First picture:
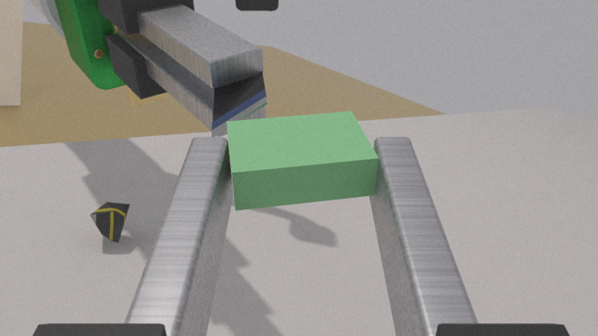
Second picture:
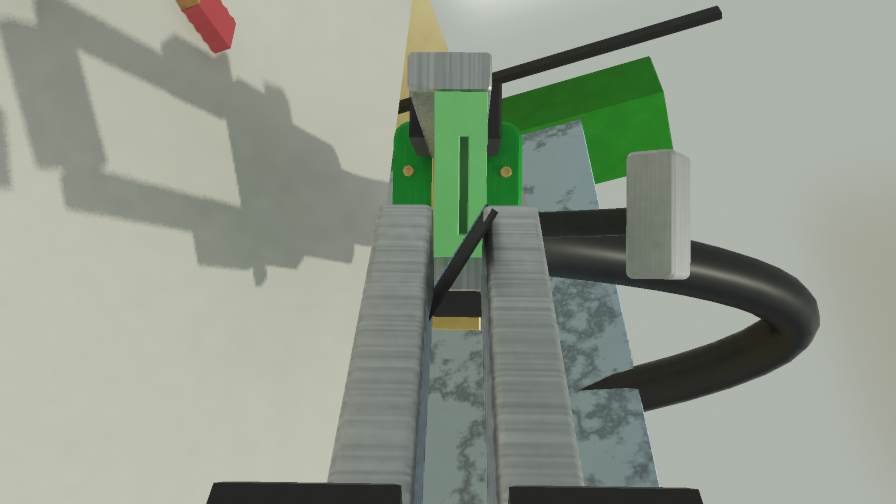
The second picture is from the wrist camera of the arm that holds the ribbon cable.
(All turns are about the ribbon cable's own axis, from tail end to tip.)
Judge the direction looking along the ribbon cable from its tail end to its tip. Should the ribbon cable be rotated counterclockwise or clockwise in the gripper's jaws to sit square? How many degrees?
Counterclockwise, 32 deg
